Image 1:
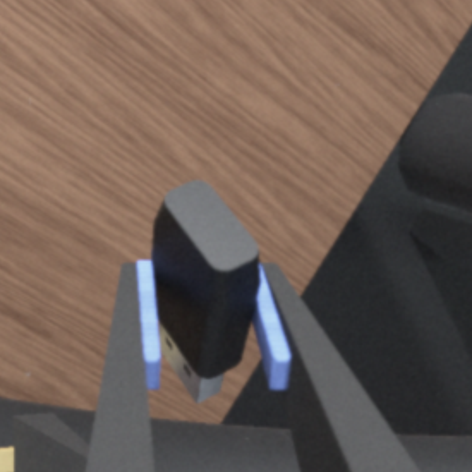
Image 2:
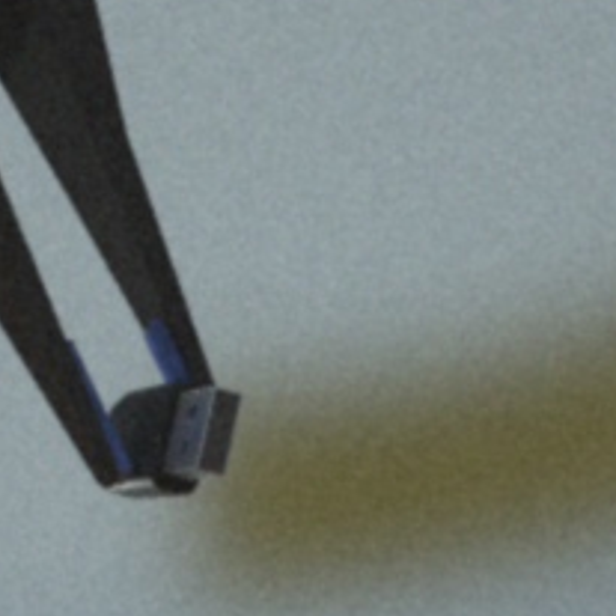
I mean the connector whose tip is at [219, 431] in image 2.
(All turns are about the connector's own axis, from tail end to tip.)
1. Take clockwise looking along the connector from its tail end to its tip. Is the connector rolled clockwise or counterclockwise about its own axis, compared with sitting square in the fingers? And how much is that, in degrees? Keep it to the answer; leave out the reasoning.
29° counterclockwise
